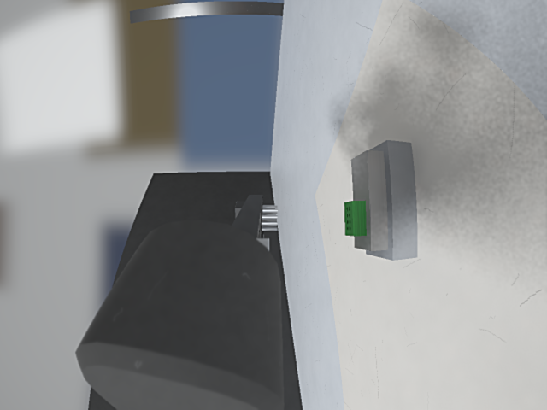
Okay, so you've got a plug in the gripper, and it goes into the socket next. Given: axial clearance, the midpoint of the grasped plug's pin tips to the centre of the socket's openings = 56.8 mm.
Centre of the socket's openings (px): (348, 218)
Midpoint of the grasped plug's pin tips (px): (277, 218)
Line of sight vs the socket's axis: 67°
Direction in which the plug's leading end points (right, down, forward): [1.00, 0.00, 0.02]
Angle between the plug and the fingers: 89°
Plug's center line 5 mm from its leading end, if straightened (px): (270, 218)
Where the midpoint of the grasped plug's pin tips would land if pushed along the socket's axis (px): (351, 216)
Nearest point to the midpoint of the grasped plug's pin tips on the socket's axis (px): (276, 220)
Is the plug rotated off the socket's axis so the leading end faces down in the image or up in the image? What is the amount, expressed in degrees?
Down, 1°
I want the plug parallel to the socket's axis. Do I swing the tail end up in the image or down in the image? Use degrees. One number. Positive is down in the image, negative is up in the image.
1
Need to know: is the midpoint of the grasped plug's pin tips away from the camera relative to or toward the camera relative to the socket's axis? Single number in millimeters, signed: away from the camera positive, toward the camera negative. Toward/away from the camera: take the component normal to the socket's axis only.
-6.7
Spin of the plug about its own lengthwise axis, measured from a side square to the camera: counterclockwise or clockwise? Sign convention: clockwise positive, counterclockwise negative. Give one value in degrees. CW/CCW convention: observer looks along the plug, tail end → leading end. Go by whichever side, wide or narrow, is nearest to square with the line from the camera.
30
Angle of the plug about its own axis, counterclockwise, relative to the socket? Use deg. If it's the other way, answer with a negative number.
-31
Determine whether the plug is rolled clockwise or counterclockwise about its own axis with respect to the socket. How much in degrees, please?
Clockwise, 31°
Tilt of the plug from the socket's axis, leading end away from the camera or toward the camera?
Toward
